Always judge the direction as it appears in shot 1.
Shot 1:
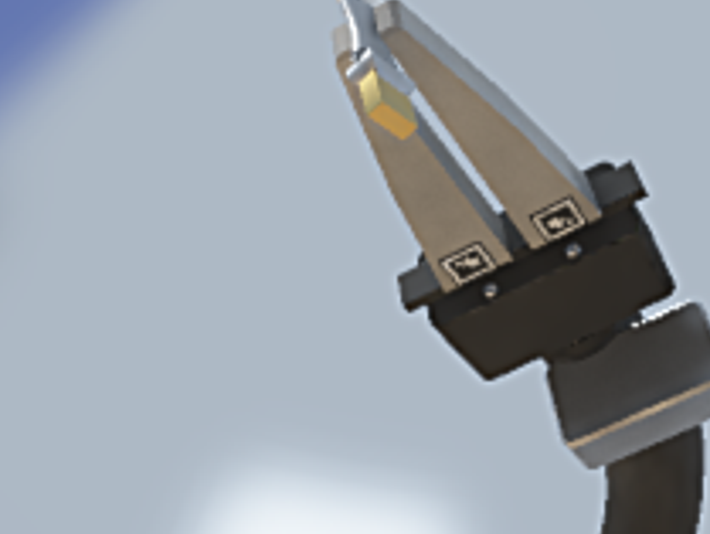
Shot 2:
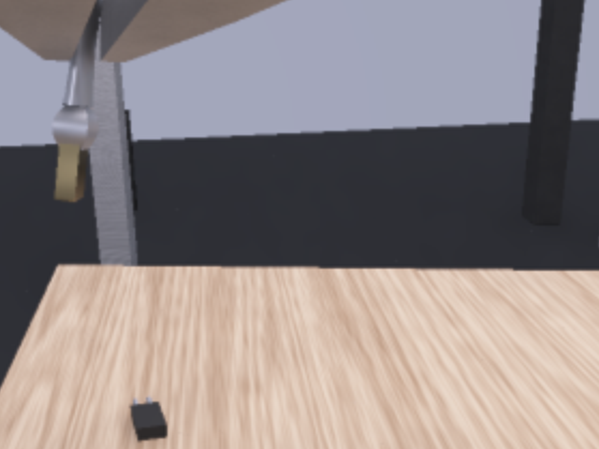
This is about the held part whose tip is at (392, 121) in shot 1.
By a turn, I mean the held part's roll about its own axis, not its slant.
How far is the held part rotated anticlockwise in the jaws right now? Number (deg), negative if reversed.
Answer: 16
